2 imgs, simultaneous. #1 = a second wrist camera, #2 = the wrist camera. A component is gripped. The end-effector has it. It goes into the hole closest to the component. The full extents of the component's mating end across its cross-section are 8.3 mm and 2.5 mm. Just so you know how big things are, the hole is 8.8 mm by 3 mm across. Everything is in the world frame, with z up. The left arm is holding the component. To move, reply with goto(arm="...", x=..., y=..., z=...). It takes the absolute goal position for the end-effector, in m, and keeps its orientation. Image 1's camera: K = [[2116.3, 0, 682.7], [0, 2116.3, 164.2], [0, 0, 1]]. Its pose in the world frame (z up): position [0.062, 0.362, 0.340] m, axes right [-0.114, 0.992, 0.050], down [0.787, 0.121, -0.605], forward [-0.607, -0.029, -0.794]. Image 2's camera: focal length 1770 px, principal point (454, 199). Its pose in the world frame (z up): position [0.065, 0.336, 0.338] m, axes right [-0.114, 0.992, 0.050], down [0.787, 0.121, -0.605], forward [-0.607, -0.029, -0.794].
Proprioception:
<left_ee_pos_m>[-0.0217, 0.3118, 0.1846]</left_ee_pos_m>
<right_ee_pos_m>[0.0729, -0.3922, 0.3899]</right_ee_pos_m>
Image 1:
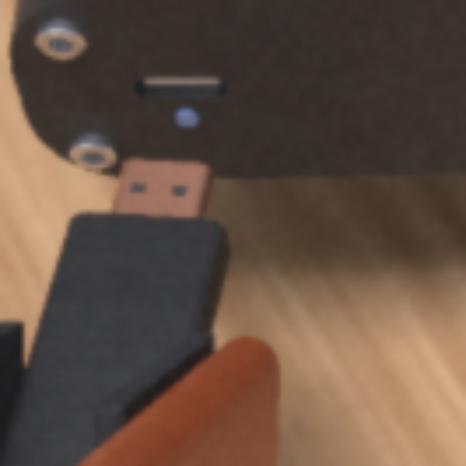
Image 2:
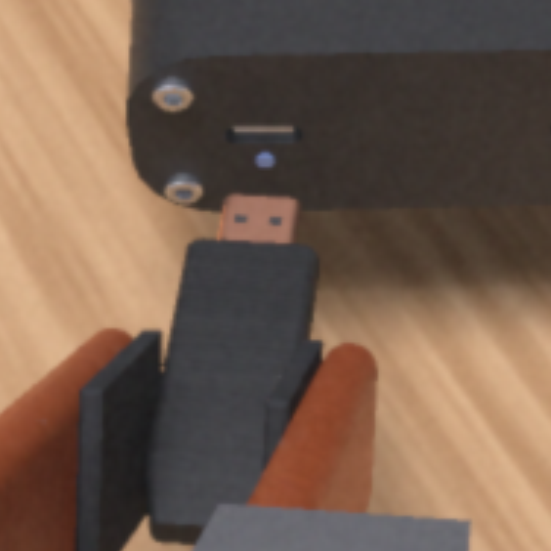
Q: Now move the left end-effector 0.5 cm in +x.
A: goto(arm="left", x=-0.0167, y=0.3118, z=0.1846)
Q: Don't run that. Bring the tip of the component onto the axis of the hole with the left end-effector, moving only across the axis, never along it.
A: goto(arm="left", x=-0.0217, y=0.3118, z=0.1832)
